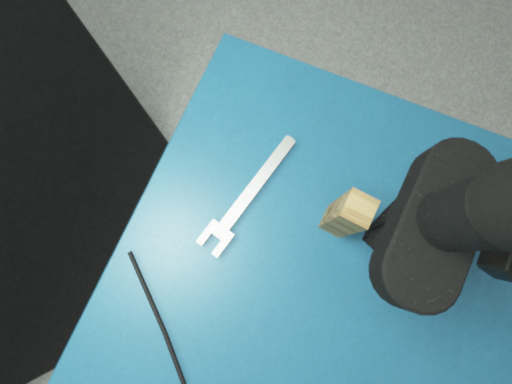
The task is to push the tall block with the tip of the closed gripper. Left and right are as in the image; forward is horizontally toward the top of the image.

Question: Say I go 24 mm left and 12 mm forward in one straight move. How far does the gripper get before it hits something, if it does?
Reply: About 13 mm
